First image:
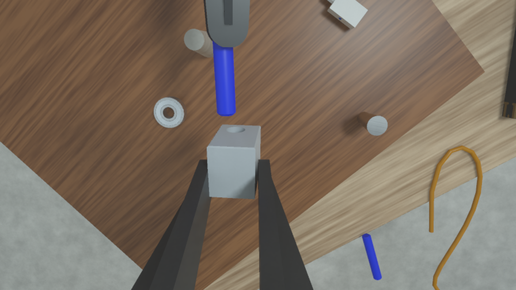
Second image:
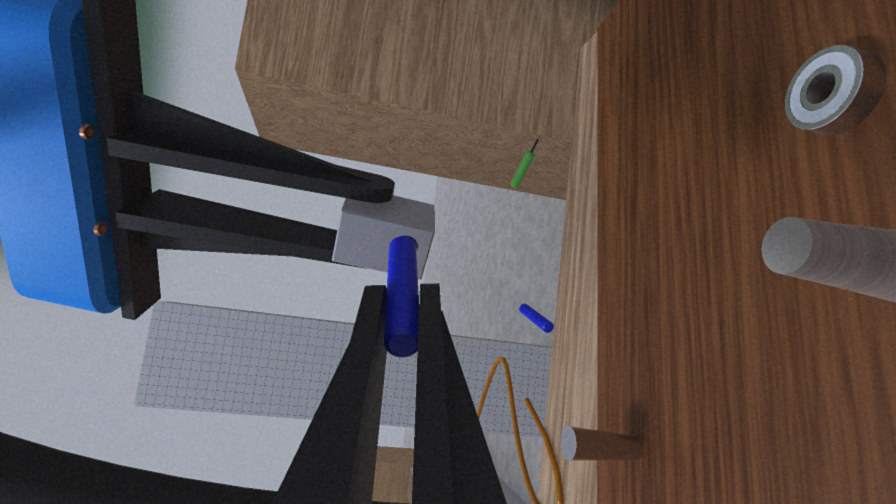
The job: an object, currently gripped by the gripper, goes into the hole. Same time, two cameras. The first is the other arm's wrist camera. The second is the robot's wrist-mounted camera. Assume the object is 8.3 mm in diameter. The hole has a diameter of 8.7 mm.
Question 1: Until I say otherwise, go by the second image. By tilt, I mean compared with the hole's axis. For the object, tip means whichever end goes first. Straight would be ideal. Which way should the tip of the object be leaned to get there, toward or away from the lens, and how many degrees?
Toward the lens, 2°

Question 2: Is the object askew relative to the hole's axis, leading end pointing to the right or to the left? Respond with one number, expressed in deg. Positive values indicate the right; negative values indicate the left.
-2

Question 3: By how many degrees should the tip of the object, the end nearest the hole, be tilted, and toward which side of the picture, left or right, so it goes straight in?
2° to the right

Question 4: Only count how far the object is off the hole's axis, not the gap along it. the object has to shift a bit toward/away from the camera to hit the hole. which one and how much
away, 3.9 mm

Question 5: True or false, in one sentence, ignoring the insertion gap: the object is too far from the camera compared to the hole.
False, it is not too far from the camera.
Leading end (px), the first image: x=226, y=114
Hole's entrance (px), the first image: x=235, y=129
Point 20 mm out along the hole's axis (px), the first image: x=235, y=85
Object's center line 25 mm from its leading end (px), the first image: x=223, y=55
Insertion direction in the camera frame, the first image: [-0.01, 0.94, 0.35]
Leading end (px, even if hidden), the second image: x=402, y=246
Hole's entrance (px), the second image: x=405, y=247
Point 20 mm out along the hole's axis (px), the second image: x=402, y=279
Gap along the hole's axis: 7.2 mm
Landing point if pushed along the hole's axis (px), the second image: x=403, y=236
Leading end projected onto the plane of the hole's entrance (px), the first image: x=226, y=130
